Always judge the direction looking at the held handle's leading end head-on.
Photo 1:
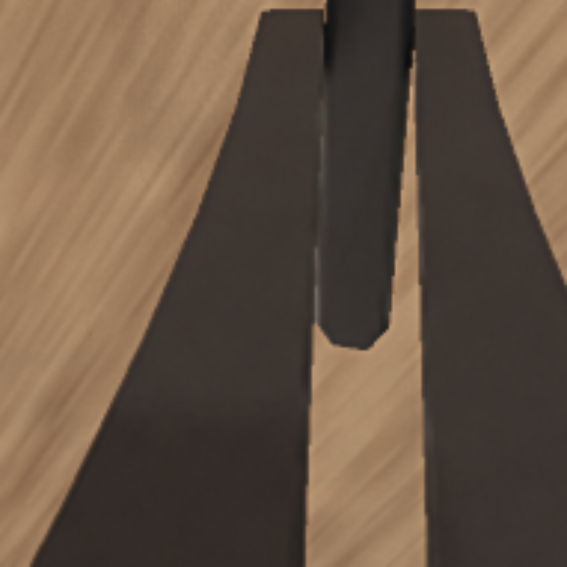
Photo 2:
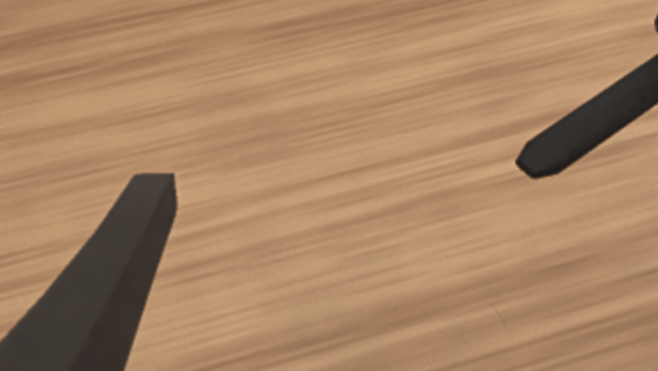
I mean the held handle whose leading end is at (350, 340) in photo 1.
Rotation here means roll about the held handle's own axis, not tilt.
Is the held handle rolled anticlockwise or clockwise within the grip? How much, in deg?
9° anticlockwise

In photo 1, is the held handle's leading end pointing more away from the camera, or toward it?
away

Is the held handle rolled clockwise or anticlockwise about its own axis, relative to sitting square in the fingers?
anticlockwise
